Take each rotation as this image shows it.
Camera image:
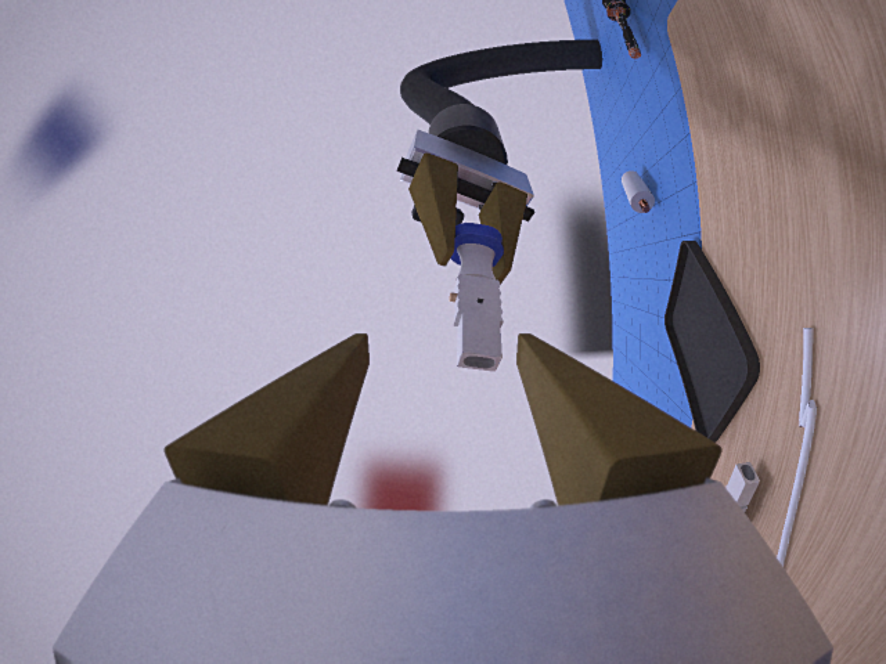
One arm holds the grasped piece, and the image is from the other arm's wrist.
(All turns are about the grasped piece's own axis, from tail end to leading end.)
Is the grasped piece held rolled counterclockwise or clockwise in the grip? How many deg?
counterclockwise, 12.9°
